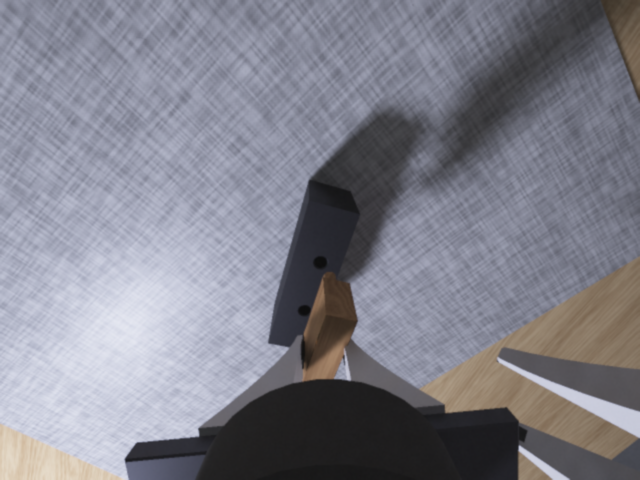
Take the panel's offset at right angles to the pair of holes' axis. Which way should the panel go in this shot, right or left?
It should go left.
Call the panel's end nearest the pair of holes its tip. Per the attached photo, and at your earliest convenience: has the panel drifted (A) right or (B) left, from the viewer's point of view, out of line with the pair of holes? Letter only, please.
A
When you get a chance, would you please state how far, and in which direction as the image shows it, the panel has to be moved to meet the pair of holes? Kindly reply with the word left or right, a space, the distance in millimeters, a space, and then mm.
left 3.9 mm
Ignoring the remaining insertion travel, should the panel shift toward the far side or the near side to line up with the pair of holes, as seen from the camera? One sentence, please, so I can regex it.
It should shift toward the far side.
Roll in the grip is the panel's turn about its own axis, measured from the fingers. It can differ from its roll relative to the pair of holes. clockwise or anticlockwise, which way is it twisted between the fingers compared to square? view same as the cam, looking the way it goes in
clockwise
